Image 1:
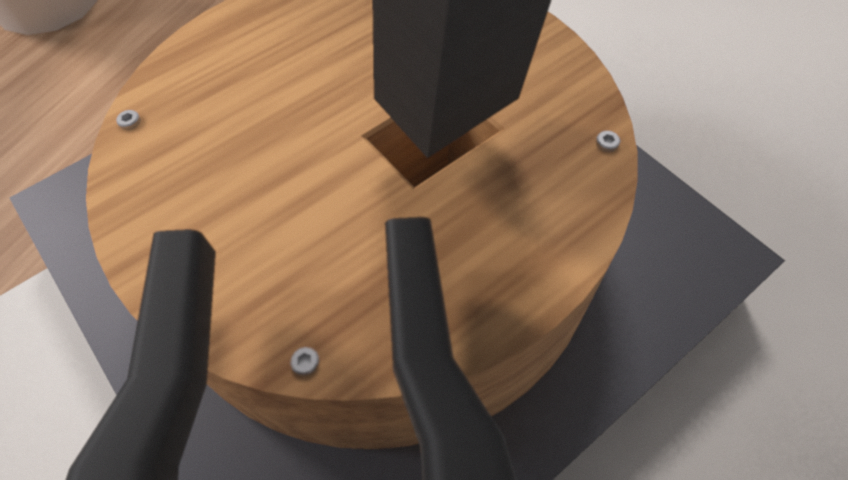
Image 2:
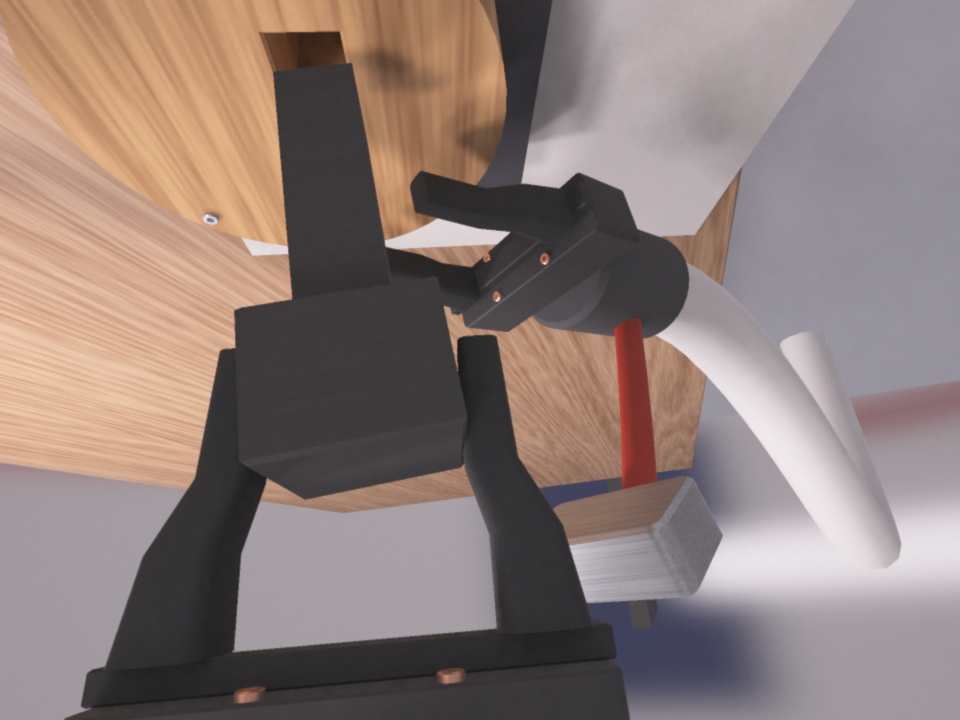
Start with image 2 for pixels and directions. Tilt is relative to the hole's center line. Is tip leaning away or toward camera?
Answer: away
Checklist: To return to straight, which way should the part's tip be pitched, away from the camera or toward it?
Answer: The tip should be pitched 2.5° toward the camera.
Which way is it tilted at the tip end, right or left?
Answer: left
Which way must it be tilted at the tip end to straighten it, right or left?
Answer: right
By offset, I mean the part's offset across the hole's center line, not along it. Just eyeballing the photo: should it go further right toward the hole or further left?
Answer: It should go further left.
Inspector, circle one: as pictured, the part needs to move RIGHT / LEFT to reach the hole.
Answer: Left
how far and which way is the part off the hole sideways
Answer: 3.6 mm right
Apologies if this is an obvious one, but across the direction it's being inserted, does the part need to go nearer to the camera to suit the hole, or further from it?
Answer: further
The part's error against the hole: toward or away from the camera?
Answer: Toward
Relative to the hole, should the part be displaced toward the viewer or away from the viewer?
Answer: Away from the viewer
